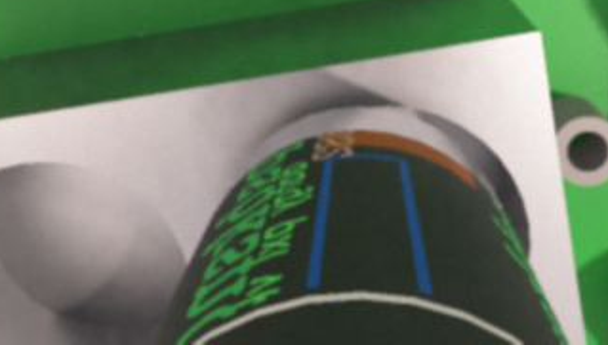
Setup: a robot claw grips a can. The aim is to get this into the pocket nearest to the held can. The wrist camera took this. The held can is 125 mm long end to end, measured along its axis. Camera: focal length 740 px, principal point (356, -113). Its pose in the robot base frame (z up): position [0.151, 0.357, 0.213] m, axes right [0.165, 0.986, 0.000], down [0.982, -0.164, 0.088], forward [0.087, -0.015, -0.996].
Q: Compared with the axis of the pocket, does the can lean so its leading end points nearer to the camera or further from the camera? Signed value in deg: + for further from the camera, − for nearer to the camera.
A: 7
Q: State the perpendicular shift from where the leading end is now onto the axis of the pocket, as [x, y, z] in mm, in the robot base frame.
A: [3.9, 5.6, 0.0]
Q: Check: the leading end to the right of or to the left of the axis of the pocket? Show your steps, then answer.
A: Leading end at (359, 255), pocket at (387, 245)
Gap along the axis ≈ 8.7 mm
Pushed straight in, it lands at (359, 232)
Its miss has a component of 27.2 px to the left
Scale that way ≈ 4.5 px/mm
Offset = 27.2 / 4.5 = 6.0 mm
=> Left
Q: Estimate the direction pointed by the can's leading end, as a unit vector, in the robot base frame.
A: [0.13, -0.02, -0.99]
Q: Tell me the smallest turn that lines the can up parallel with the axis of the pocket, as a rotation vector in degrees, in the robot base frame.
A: [1, 7, 0]
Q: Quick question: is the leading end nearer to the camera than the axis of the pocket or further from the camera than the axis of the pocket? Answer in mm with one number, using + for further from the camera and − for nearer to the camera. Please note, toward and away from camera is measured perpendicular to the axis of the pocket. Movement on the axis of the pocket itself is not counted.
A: -3.2
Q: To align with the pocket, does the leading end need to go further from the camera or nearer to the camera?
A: Further
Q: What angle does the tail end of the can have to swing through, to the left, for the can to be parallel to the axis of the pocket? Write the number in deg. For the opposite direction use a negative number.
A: 0
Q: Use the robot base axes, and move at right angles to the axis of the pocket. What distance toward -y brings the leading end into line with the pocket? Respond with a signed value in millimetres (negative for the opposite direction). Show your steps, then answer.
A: Move to the right ≈ 6.0 mm, along [0.13, 0.99, 0.00]
Move further from the camera ≈ 3.2 mm, along [0.99, -0.13, 0.00]
y: 6.0 × 0.99 + 3.2 × -0.13 = 5.5 mm
=> -5.5
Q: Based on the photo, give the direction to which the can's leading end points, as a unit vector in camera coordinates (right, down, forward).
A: [0.01, 0.04, 1.00]
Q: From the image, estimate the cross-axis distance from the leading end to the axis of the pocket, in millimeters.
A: 6.8
